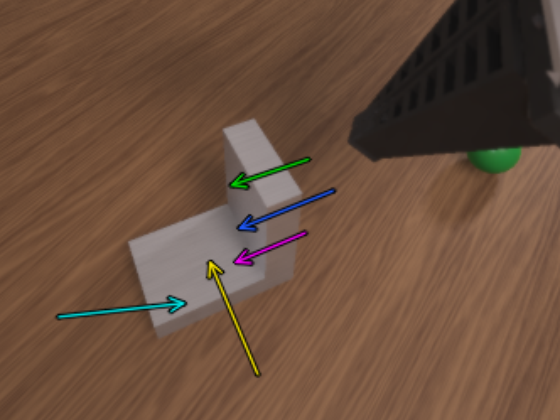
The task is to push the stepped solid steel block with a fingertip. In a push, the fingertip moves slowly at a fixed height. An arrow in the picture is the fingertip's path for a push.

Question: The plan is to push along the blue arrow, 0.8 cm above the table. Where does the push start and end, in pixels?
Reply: From (333, 190) to (240, 228)

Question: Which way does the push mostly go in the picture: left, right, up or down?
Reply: left

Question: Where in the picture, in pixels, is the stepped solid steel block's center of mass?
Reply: (234, 230)

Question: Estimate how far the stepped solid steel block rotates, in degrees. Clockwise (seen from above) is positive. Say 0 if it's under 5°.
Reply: -8
